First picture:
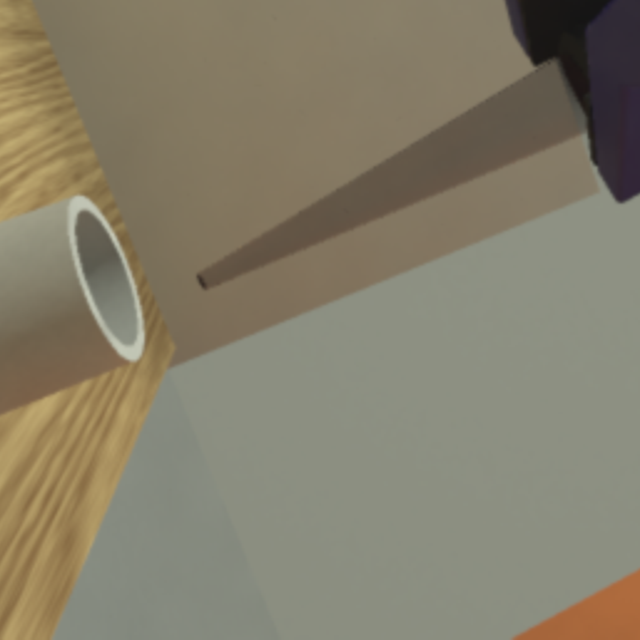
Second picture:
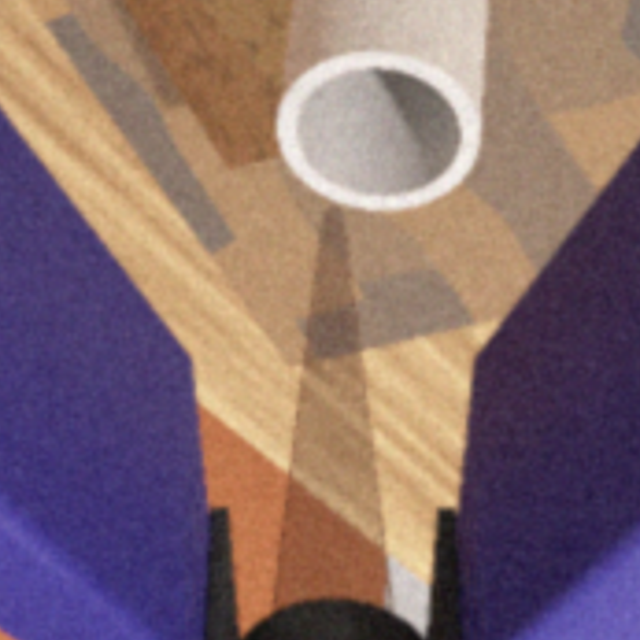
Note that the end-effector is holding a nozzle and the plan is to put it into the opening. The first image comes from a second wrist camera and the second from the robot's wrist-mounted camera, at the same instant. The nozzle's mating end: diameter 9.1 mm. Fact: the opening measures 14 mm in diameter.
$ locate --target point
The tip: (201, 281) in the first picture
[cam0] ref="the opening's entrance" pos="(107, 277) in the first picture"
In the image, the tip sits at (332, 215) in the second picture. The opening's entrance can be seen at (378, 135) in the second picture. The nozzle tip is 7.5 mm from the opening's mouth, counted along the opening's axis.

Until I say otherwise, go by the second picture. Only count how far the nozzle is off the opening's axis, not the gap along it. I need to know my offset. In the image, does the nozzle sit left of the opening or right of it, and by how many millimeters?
Left of it, 3 mm

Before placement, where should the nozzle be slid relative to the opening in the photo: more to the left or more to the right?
It should be slid more to the right.

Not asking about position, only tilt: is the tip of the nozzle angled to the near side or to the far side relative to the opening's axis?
far side

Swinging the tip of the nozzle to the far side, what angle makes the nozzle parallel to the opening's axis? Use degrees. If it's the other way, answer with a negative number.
-4.9

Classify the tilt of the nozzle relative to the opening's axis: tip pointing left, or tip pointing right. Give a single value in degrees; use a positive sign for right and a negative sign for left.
-4.3

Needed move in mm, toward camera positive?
2 mm

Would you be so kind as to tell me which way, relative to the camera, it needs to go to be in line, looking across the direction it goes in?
Toward the camera

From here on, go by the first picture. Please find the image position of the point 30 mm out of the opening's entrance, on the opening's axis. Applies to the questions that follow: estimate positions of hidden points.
(410, 163)

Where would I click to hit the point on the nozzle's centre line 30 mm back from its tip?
(478, 142)

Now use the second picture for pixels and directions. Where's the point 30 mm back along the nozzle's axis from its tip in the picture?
(332, 501)

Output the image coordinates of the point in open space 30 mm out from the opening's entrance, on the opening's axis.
(351, 426)

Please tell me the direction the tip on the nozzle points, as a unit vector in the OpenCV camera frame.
[0.00, -0.86, 0.51]

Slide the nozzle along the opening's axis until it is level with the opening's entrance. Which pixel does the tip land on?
(340, 149)

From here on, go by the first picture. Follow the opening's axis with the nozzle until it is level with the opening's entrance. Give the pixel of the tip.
(121, 313)
